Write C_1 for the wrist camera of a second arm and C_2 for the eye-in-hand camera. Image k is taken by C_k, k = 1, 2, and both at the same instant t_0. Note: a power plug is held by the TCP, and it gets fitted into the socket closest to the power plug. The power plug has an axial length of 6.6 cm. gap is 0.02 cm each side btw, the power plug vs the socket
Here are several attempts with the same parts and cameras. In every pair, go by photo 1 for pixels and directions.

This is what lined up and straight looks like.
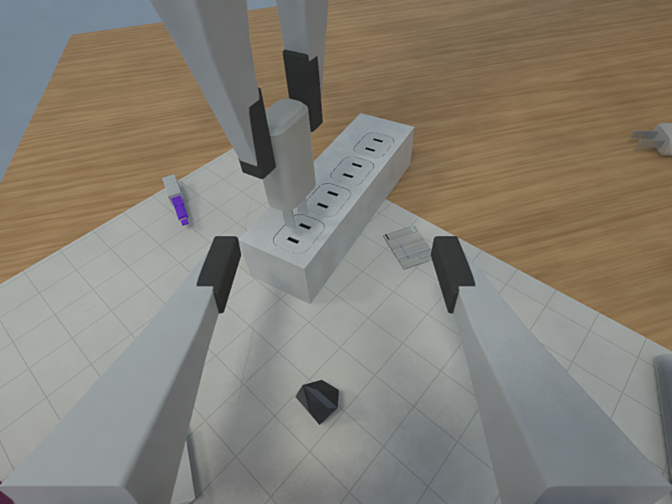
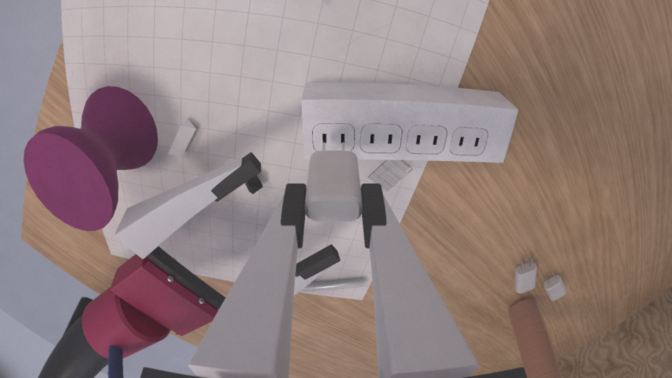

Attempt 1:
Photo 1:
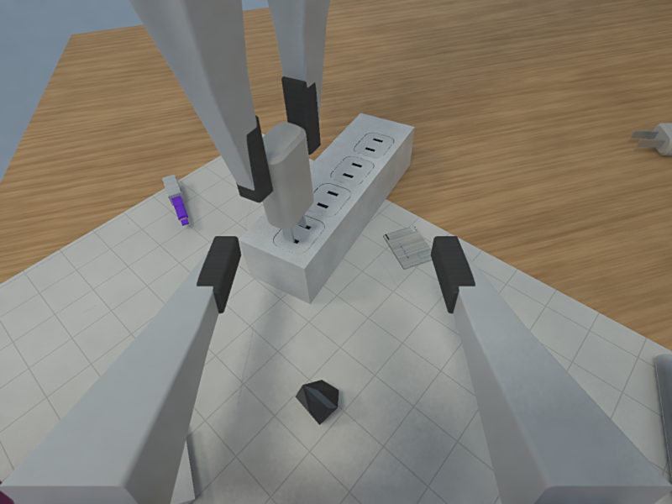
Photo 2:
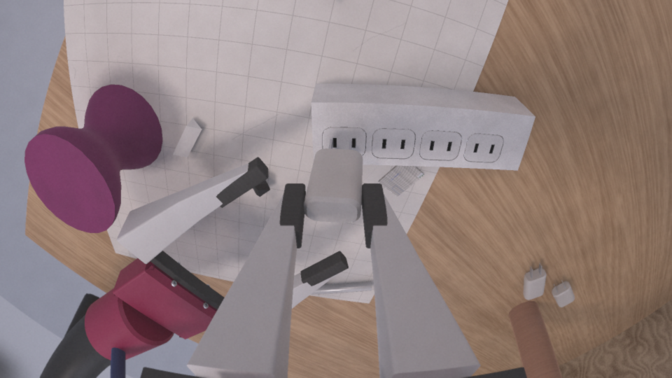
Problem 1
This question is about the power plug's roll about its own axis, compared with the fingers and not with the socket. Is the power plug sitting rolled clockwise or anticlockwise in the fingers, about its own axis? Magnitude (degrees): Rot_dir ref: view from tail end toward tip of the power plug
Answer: 0°

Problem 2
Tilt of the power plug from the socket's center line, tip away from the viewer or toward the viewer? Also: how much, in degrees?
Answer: away, 4°

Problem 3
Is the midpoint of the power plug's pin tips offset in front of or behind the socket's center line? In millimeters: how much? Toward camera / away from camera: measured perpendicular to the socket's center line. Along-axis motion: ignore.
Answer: in front, 1 mm
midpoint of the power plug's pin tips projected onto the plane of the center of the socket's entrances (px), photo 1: (296, 235)
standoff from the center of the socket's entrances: 2 mm

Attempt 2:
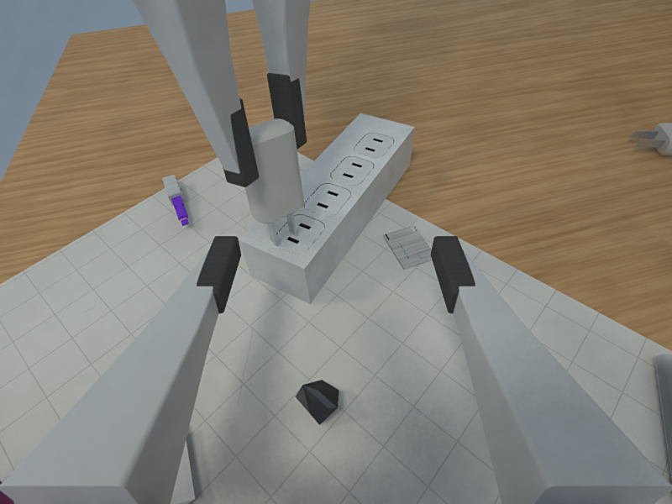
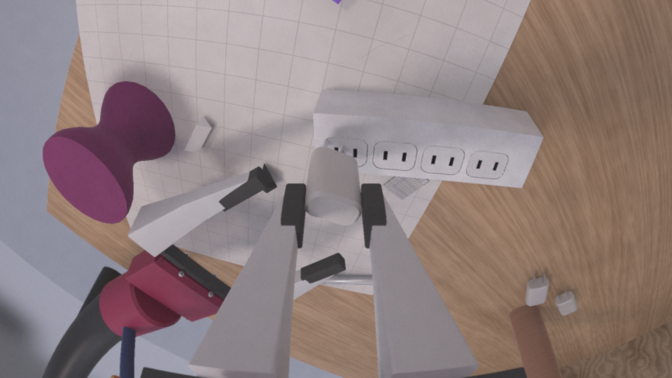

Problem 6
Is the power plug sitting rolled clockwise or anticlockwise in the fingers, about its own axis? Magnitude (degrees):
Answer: clockwise, 23°

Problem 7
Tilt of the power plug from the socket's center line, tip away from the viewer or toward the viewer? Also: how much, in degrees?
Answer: toward, 9°

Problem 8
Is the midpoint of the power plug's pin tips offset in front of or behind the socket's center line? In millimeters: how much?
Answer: in front, 3 mm
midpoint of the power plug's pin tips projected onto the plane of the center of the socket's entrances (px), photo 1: (284, 239)
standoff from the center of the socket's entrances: 1 mm

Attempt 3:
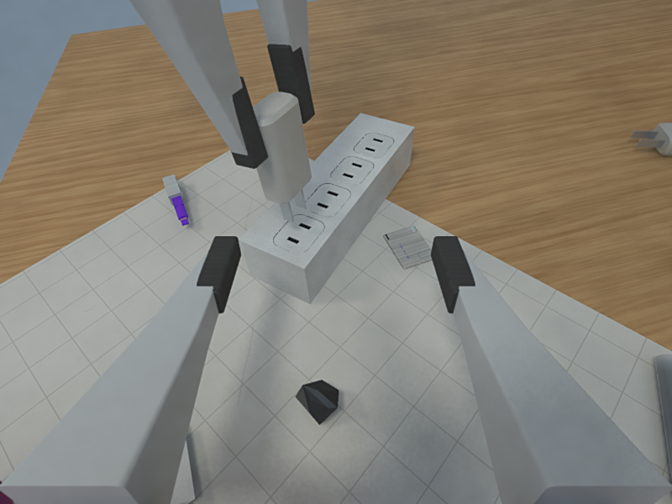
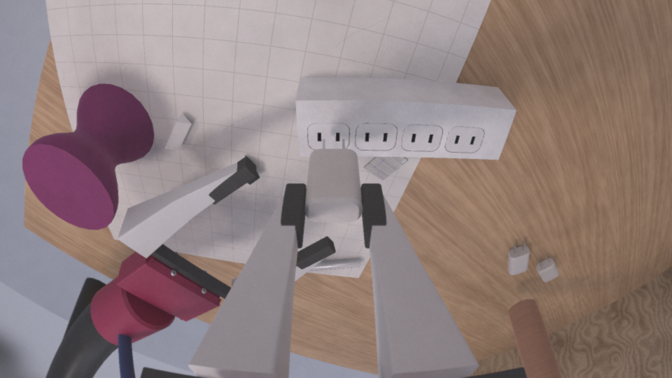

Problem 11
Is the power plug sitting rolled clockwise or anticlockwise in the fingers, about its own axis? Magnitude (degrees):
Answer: 0°

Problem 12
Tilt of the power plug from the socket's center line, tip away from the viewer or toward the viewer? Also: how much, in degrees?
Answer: toward, 2°

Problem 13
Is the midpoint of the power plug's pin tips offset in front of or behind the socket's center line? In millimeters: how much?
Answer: behind, 5 mm
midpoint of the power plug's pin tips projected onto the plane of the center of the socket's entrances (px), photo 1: (297, 227)
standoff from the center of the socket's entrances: 11 mm

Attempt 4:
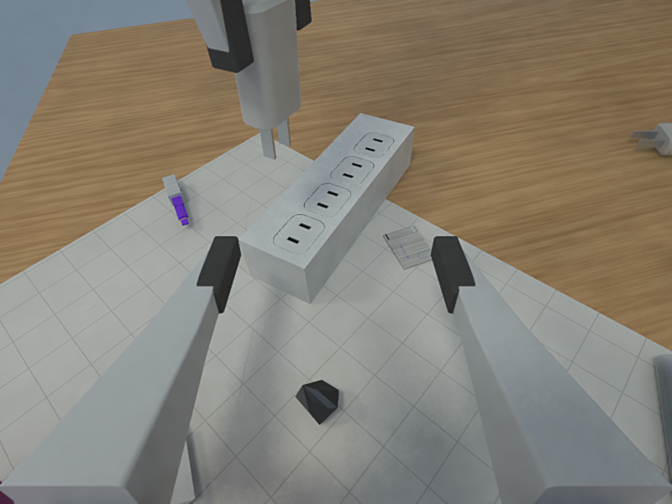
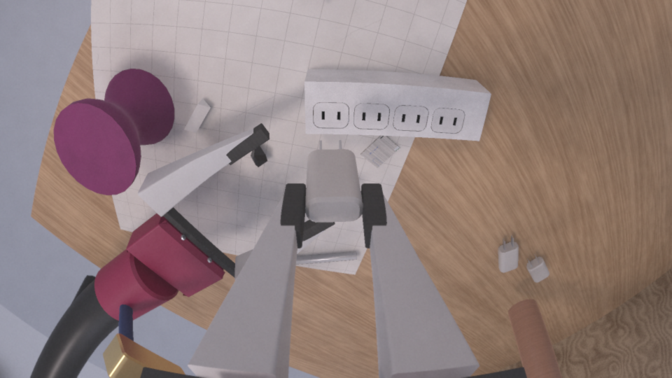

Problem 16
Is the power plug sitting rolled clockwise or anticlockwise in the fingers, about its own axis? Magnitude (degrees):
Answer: 0°

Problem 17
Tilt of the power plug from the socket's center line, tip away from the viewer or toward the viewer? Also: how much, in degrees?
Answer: 0°

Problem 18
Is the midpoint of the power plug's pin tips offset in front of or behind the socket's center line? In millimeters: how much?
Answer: behind, 3 mm
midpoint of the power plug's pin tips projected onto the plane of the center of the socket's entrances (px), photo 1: (292, 230)
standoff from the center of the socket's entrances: 56 mm
